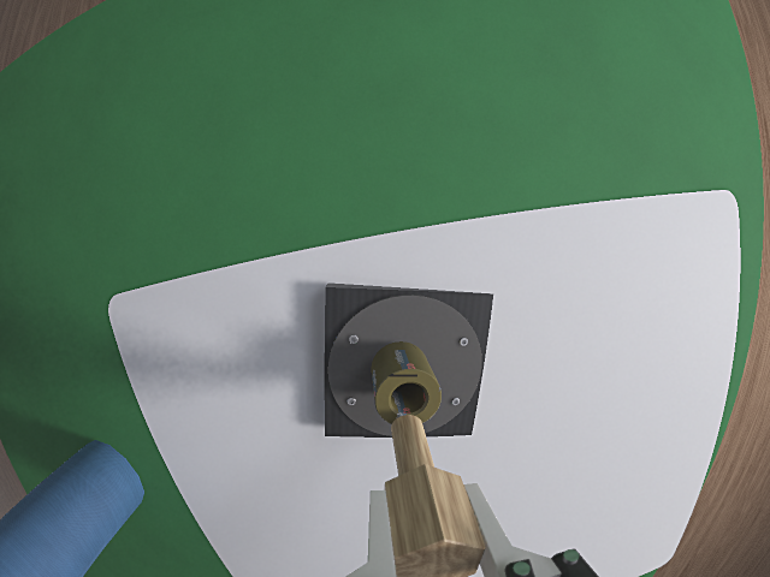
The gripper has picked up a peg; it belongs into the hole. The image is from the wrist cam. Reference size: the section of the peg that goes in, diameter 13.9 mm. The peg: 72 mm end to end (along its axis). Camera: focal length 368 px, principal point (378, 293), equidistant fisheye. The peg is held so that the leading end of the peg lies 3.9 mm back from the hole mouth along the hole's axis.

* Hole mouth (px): (408, 399)
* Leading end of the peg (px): (406, 427)
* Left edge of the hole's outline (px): (391, 404)
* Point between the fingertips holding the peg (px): (424, 499)
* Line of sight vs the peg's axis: 38.0°
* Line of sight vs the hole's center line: 30.0°
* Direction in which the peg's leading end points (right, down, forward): [-0.07, -0.28, 0.96]
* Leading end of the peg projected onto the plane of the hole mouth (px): (405, 422)

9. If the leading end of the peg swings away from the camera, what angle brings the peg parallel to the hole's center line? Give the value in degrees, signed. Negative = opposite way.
3.9

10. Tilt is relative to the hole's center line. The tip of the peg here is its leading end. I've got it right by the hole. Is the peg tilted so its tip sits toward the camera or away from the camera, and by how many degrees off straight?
Tip toward the camera, 3.9°

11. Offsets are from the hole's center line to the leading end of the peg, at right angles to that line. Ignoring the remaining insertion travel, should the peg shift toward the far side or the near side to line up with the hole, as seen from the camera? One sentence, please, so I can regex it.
It should shift toward the near side.

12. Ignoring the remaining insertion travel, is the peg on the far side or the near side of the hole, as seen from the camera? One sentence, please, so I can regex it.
It is on the far side.

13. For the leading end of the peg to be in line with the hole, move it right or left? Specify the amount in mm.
4 mm right
